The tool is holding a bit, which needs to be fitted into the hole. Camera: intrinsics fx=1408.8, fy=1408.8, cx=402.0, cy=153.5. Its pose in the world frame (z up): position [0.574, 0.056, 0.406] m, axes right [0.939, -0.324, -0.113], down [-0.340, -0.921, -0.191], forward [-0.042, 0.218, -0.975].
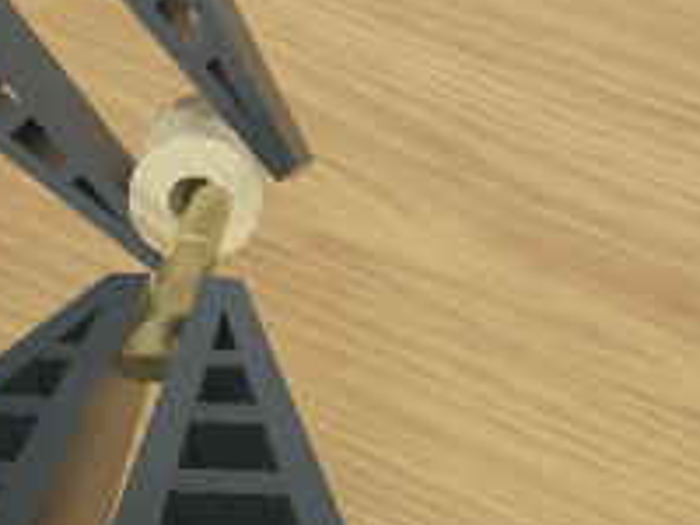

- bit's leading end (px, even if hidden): (212, 203)
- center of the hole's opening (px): (195, 201)
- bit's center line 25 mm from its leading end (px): (197, 243)
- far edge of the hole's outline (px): (190, 227)
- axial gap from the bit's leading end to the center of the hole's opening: 6 mm
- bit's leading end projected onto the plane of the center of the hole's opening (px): (214, 189)

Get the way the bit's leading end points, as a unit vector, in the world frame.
[-0.05, 0.37, -0.93]

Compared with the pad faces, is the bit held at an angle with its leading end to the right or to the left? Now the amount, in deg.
1.9° left

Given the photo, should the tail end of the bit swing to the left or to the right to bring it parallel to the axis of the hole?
right

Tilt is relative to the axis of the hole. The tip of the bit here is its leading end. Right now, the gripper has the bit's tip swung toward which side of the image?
Right

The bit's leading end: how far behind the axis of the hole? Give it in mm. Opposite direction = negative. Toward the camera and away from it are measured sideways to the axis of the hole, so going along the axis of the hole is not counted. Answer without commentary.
-2

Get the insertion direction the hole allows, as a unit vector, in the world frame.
[0.00, 0.51, -0.86]

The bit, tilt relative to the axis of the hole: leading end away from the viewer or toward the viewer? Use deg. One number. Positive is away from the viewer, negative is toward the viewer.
8.9

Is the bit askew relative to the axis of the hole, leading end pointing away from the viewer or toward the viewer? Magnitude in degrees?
8.9° away
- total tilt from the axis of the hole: 9.2°
